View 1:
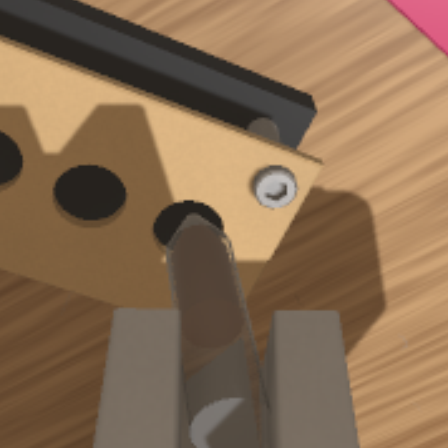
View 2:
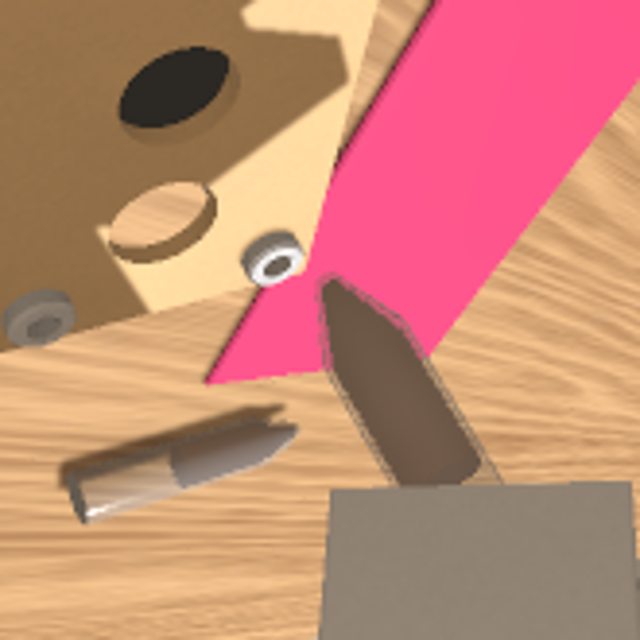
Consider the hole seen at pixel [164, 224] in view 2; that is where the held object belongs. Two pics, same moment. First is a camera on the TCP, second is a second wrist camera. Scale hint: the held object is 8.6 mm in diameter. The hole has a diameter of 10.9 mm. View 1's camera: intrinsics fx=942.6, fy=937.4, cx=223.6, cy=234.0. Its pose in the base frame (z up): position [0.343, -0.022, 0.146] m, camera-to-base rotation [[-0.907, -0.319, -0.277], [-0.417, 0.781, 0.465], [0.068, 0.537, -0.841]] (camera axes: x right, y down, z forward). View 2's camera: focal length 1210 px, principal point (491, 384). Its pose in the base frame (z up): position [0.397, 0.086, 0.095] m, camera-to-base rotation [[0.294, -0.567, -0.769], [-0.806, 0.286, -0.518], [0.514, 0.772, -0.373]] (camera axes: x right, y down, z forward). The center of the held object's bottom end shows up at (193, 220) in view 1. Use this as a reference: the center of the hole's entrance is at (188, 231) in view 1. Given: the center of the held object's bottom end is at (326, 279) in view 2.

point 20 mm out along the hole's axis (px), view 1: (193, 310)
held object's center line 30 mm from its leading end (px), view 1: (220, 368)
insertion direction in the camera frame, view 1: [-0.07, -0.54, 0.84]
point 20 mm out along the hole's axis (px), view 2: (257, 387)
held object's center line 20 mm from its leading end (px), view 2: (431, 458)
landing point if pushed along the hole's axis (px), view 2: (261, 175)
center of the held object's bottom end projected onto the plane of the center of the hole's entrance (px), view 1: (189, 172)
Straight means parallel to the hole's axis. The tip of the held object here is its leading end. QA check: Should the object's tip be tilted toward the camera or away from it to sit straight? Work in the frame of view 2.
The tip should be tilted 3° away from the camera.
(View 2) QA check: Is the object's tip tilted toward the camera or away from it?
The tip is tilted 3° toward the camera.
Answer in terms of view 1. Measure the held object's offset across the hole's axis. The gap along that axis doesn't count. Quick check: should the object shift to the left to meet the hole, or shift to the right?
It should shift to the left.
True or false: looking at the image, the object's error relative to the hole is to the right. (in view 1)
True
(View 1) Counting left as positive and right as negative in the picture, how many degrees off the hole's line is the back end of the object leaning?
-3°
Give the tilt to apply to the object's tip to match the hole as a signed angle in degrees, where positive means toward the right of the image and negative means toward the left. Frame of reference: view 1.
+3°
